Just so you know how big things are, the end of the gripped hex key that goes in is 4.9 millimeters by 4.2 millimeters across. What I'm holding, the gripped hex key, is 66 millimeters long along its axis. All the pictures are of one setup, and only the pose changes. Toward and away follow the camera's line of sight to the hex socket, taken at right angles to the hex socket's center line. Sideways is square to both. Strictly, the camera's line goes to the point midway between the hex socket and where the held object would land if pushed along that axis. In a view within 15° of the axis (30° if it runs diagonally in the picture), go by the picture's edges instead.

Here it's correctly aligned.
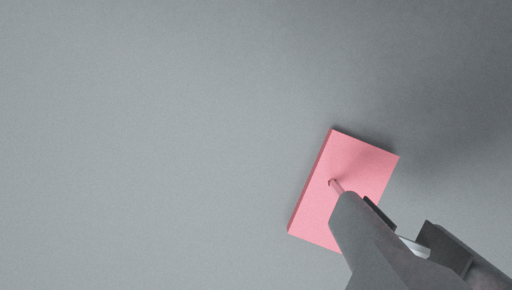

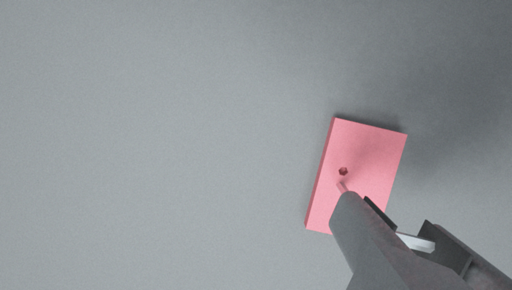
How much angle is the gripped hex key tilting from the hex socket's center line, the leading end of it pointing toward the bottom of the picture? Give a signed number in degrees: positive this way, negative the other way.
1

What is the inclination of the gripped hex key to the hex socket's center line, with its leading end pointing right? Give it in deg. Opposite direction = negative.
3

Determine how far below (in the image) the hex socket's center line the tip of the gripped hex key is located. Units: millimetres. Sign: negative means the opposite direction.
7.8
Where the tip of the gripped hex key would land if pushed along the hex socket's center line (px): [340, 185]
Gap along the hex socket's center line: 0.3 mm

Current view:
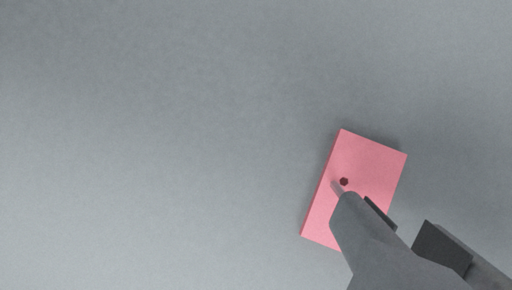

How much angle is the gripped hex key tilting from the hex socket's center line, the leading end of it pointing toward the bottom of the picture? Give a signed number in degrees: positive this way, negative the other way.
-14

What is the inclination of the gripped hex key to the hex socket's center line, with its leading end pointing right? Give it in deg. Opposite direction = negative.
1

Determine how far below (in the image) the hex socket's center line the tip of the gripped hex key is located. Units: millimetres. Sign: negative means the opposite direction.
1.5
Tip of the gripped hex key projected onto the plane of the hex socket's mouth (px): [332, 184]
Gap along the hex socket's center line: 2.4 mm

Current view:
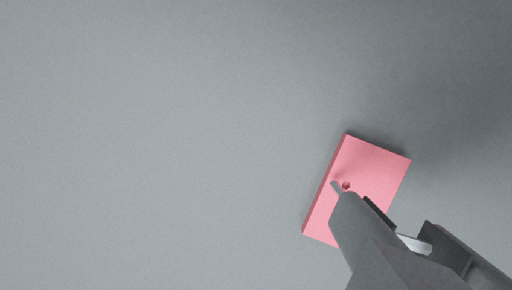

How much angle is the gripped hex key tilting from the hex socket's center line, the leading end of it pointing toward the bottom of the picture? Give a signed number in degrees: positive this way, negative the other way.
0

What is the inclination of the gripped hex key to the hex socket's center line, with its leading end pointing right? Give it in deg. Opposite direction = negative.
0

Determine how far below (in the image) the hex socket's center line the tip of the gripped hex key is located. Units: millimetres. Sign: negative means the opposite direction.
-3.3
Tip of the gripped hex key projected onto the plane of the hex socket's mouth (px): [330, 179]
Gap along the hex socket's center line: 9.0 mm

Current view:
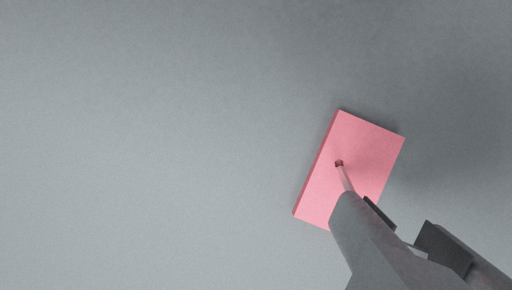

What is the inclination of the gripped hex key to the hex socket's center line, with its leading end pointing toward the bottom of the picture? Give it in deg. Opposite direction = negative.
-15
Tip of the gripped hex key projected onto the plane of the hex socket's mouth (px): [338, 168]
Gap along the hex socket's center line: 2.6 mm

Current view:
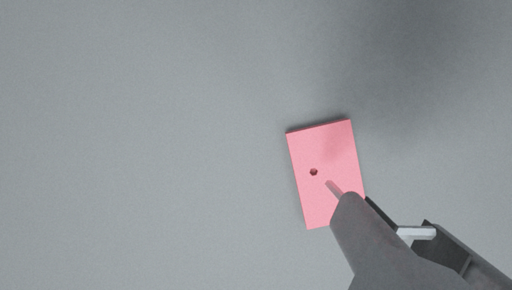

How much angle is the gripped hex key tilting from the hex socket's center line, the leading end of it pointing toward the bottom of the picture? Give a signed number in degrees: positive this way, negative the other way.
1

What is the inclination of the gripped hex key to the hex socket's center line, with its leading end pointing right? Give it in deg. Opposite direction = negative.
-3

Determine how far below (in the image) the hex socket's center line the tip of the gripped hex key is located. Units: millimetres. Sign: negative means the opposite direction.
-0.4
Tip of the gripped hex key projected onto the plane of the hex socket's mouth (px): [319, 171]
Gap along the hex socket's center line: 27.1 mm

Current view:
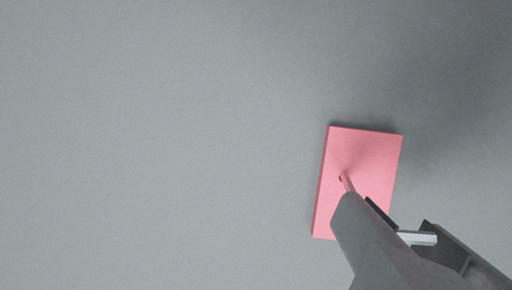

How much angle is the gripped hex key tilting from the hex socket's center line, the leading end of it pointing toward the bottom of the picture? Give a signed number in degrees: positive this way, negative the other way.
-5

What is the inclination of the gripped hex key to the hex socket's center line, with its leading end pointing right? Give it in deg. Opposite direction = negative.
5

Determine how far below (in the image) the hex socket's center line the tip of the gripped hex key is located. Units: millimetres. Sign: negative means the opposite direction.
-1.2
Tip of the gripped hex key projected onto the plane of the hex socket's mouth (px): [343, 175]
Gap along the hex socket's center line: 2.5 mm

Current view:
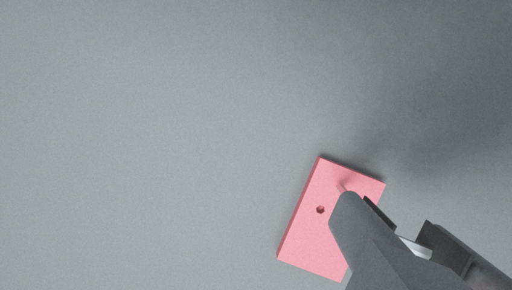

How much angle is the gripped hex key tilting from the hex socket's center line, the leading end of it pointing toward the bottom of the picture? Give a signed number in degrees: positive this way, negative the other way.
1

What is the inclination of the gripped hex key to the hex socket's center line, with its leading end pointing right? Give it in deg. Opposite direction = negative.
3

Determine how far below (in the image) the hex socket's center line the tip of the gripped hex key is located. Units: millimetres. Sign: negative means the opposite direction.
-13.5
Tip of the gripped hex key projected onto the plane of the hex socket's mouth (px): [337, 185]
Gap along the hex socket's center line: 4.2 mm
